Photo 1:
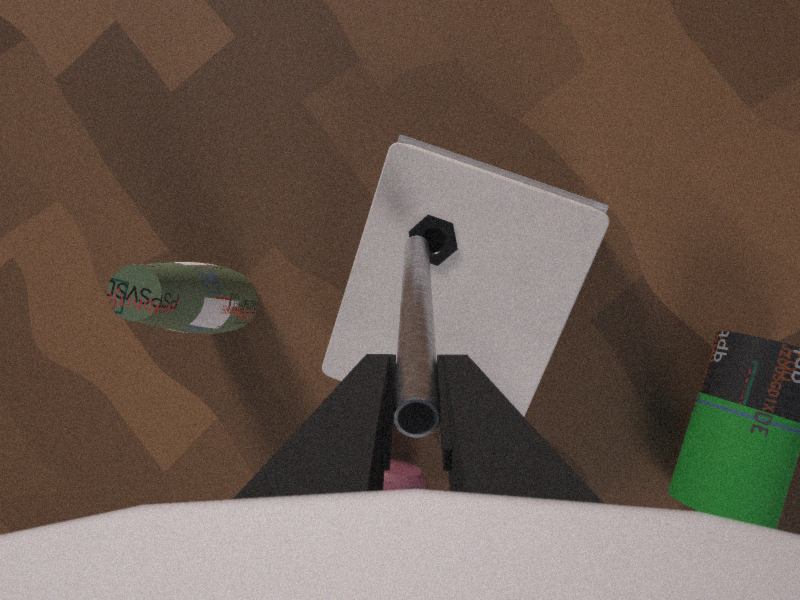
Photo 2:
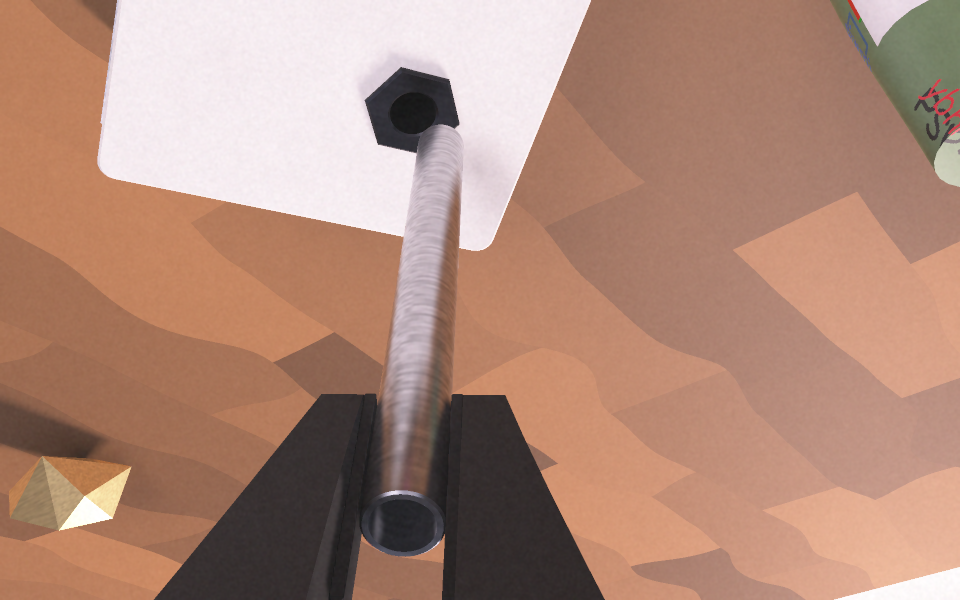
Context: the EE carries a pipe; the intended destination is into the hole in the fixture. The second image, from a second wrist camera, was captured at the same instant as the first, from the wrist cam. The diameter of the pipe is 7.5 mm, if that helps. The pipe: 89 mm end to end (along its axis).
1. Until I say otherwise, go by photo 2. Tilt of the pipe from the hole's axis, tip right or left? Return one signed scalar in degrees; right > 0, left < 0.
7
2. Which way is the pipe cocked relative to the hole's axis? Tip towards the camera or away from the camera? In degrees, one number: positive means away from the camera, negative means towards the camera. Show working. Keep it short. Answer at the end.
If it were straight, the pipe would be seen about 30° from end-on
It's seen about 21° from end-on
Its rear end leans 30 - 21 = 9° towards the camera, so its tip points away from the camera
=> 9
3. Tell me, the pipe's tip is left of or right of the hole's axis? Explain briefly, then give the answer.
Tip at (441, 146), hole at (413, 114)
Gap along the axis ≈ 12.3 mm
Pushed straight in, it lands at (433, 111)
Its miss has a component of 19.9 px right
Scale that way ≈ 5.81 px/mm
Offset = 19.9 / 5.81 = 3.4 mm
=> Right
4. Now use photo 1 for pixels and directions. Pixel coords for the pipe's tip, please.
(416, 247)
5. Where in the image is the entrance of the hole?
(432, 240)
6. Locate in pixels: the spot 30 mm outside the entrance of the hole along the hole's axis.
(419, 256)
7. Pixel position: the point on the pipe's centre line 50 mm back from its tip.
(416, 314)
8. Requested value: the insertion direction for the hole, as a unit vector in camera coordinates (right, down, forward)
[0.17, -0.24, 0.95]
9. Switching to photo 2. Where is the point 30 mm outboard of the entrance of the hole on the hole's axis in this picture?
(431, 208)
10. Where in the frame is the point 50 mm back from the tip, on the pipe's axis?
(425, 297)
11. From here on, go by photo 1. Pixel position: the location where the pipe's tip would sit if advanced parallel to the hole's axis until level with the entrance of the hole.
(422, 241)
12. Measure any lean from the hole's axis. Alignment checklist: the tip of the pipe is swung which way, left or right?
left
